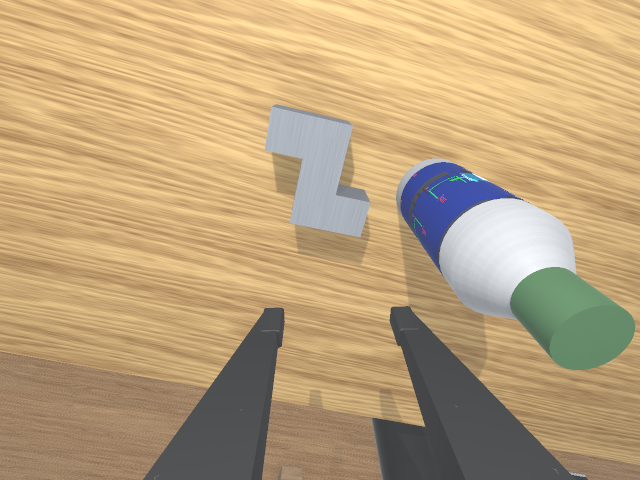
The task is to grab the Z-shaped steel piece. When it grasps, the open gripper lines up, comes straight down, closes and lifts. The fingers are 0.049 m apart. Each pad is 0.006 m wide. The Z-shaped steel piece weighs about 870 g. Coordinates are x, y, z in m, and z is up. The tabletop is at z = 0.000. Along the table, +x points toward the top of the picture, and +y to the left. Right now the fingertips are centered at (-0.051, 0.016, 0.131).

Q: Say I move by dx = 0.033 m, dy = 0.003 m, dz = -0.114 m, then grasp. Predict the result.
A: It's held firmly, and lifts cleanly.

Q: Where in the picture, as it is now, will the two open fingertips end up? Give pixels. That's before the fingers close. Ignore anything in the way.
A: (291, 181) and (358, 181)

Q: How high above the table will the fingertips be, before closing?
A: 0.017 m
